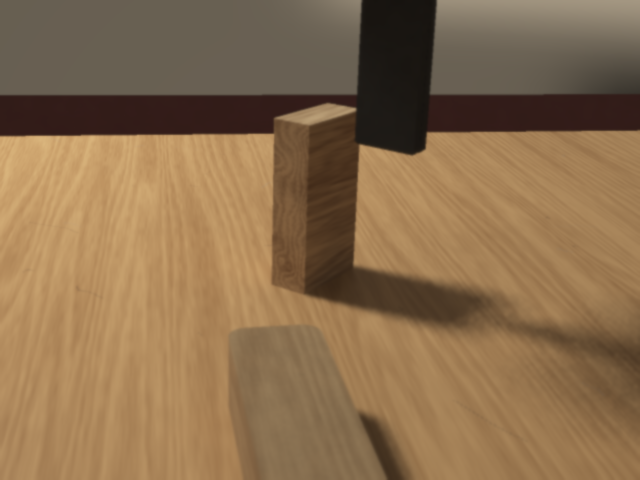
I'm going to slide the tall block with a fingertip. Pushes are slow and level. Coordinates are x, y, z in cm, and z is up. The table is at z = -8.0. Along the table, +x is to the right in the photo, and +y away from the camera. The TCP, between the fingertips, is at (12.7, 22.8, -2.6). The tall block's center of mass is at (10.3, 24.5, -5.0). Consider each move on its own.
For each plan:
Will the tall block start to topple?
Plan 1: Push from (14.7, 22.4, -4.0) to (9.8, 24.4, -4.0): Yes
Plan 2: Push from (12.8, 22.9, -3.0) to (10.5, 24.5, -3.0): Yes
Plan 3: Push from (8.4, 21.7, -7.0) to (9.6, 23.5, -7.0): No
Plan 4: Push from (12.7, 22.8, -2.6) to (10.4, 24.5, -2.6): Yes
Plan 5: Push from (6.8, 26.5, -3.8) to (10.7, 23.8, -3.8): Yes
